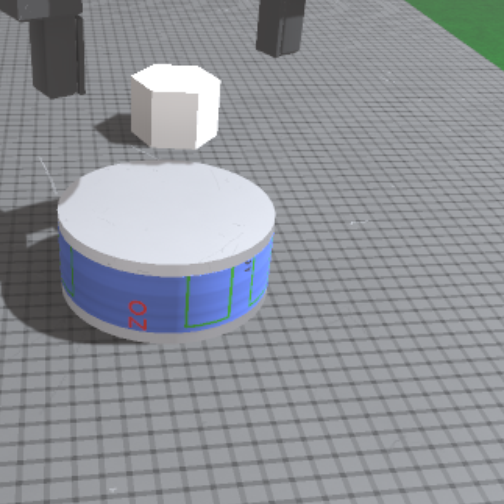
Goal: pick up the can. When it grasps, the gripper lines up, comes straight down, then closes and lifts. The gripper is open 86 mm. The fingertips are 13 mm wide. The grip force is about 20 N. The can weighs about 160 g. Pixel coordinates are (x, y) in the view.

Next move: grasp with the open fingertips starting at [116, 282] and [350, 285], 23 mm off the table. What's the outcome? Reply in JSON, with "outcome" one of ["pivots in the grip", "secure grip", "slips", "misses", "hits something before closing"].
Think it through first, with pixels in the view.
Way in: a finger hits the can at [115, 247].
Answer: {"outcome": "hits something before closing"}
